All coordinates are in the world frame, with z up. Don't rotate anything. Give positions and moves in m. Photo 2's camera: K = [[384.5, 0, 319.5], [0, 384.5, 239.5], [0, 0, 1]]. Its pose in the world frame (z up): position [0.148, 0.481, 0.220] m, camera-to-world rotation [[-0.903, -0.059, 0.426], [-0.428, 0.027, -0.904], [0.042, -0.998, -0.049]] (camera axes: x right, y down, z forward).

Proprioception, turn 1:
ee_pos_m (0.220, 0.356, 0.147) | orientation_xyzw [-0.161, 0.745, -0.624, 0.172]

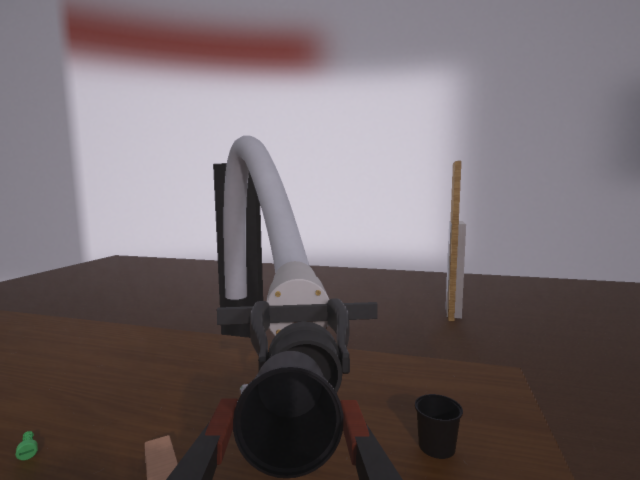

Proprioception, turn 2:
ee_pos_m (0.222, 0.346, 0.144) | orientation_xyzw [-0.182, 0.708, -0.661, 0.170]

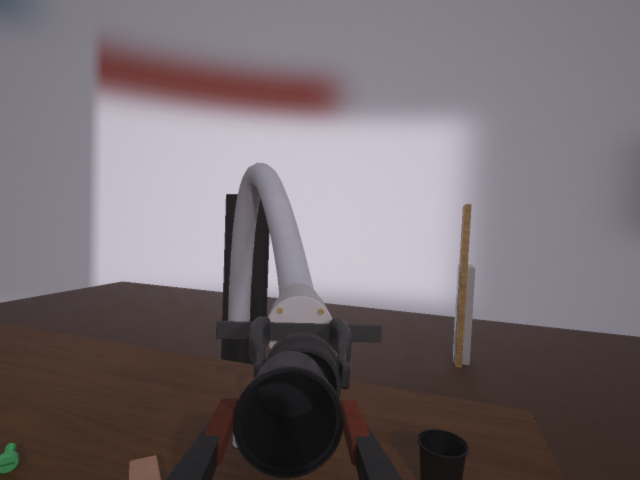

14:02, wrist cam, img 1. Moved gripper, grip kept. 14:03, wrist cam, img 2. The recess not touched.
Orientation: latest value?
[-0.182, 0.708, -0.661, 0.170]

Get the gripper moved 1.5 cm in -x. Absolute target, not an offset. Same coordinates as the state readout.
(0.207, 0.346, 0.144)

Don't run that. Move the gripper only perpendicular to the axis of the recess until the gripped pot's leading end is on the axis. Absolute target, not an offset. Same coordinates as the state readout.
(0.216, 0.343, 0.139)

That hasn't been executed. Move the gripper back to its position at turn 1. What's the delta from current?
(-0.002, 0.010, 0.003)
